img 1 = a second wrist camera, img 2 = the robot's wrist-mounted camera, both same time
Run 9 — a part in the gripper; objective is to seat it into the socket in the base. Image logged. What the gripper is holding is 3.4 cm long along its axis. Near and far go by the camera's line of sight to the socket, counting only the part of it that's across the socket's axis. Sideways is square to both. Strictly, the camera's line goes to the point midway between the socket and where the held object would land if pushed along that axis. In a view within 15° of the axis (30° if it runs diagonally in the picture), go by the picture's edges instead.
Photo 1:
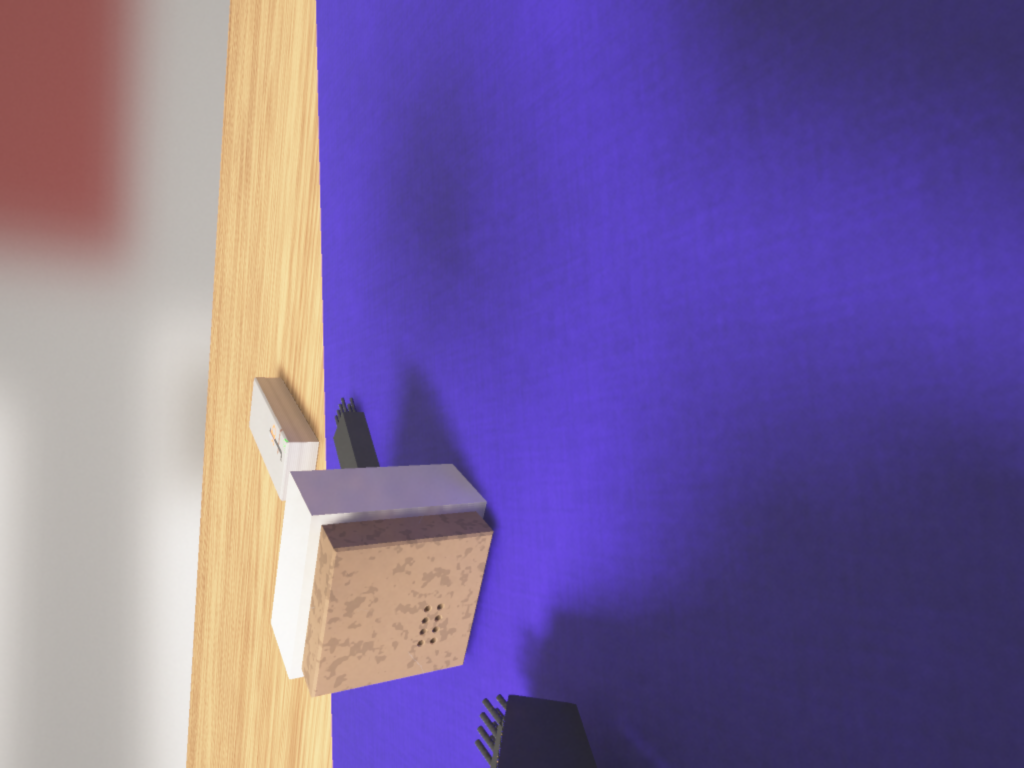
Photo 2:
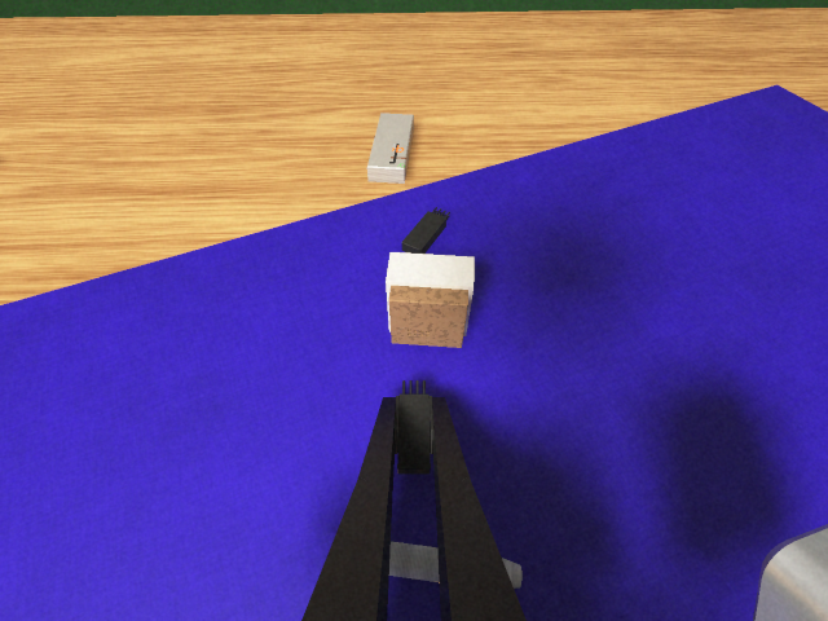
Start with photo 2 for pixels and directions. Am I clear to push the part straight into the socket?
No. Tilt the part's rear end 4.6 degrees to the left, pivoting on its tip. Then push it straight in.
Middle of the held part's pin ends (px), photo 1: (488, 719)
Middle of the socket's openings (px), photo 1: (430, 625)
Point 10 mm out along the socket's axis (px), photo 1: (453, 662)
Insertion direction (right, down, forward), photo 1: [-0.48, -0.37, 0.80]
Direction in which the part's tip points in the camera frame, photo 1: [-0.53, -0.29, 0.80]
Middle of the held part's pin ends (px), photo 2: (413, 382)
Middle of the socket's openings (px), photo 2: (418, 333)
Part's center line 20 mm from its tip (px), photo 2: (413, 432)
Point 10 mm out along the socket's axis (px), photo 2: (416, 353)
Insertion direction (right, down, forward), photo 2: [0.08, -0.79, 0.61]
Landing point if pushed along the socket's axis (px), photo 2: (418, 333)
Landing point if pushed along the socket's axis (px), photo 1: (430, 625)
